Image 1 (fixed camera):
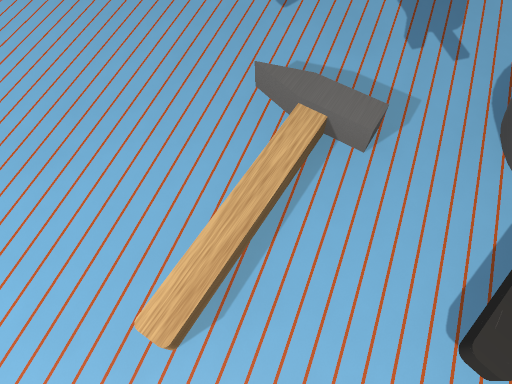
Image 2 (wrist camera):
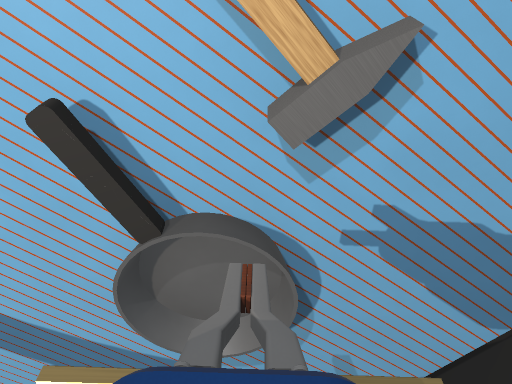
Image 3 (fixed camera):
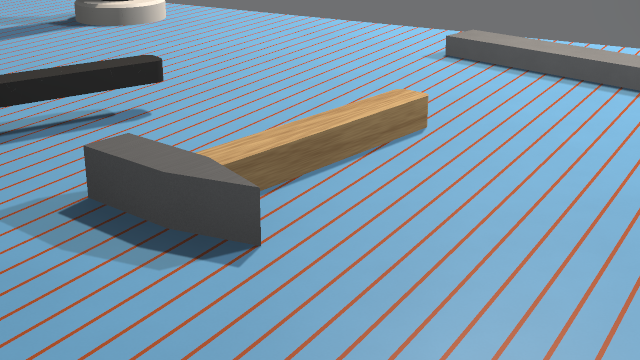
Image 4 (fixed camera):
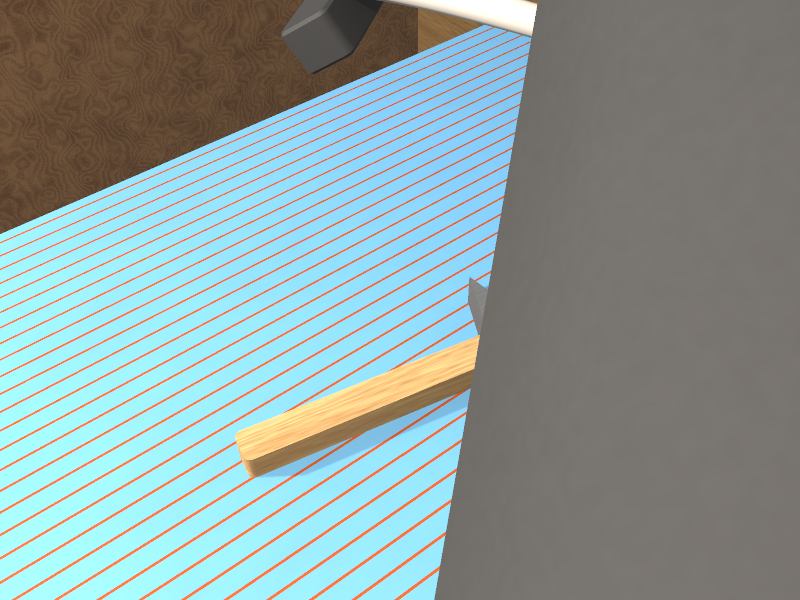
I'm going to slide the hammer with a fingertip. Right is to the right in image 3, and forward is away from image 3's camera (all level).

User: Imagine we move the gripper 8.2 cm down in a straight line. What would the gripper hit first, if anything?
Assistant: Nothing
